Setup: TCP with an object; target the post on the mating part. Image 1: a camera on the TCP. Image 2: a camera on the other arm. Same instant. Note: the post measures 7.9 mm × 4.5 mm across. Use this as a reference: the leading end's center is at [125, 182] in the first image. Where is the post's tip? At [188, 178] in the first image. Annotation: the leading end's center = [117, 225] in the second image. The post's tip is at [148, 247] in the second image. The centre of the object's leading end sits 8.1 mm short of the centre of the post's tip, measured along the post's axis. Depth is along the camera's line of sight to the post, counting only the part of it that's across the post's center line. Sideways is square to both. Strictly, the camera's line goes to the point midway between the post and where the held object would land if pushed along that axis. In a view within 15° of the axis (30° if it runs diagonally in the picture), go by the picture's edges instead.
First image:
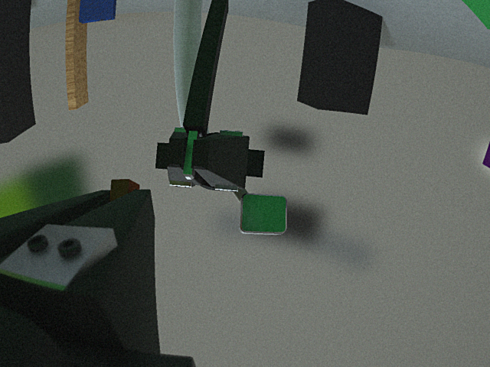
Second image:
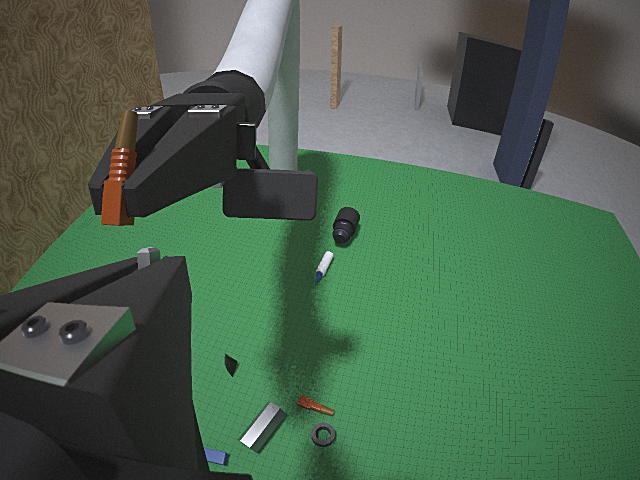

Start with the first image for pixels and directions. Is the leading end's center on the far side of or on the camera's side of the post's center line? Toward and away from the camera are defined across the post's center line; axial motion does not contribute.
camera's side
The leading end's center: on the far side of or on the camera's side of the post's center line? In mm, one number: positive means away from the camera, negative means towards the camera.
-11
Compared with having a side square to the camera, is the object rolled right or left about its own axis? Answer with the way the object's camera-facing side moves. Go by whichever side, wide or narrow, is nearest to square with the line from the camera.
left
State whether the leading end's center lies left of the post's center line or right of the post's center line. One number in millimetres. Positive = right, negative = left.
-30
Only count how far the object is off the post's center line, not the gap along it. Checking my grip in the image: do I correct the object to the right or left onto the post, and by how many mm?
Right, 30 mm
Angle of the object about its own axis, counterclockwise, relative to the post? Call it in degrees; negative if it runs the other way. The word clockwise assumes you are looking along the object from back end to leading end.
1.2
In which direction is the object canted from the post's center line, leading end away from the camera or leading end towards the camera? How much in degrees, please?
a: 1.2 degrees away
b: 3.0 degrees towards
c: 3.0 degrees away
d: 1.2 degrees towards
c
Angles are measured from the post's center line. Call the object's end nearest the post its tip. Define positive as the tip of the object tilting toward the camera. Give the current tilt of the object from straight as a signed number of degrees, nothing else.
-3.0
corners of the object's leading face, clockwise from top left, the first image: [110, 179], [129, 178], [140, 184], [123, 185]
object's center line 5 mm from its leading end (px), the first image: [125, 193]
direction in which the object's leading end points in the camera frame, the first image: [-0.02, -0.98, 0.21]
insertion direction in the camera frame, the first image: [0.08, -0.98, 0.19]
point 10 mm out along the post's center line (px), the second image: [146, 216]
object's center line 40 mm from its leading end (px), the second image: [128, 126]
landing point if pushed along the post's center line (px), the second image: [118, 245]
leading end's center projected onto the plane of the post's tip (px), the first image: [128, 164]
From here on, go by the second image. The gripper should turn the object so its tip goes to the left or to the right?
So the tip goes to the right.
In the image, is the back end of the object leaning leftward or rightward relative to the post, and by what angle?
Rightward, 5.7°
